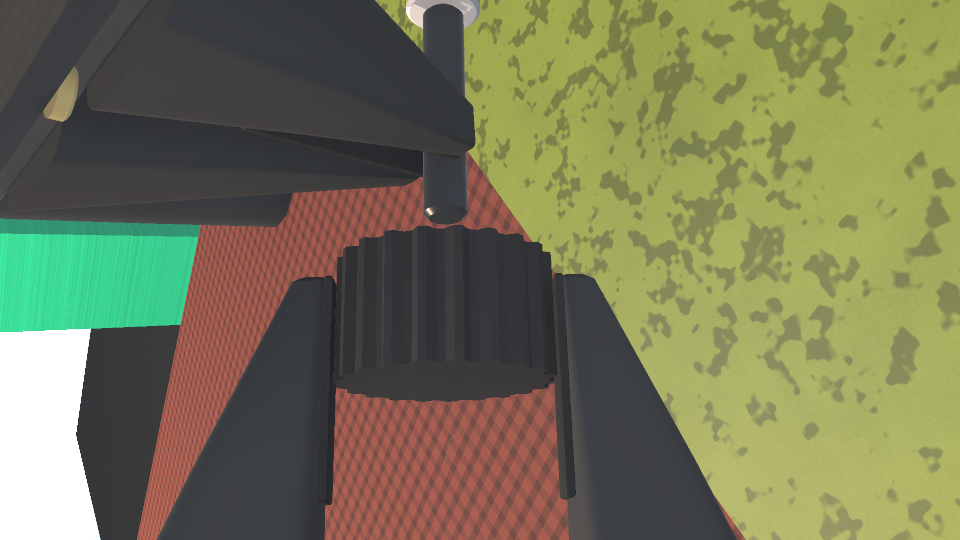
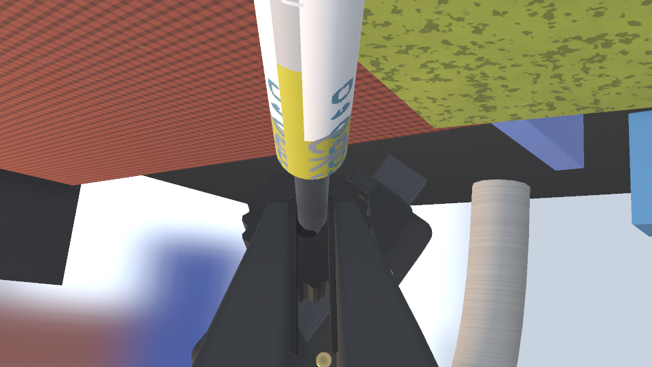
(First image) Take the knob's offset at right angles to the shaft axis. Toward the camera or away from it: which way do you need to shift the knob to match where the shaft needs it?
Toward
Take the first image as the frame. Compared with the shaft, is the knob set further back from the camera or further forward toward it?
Further back
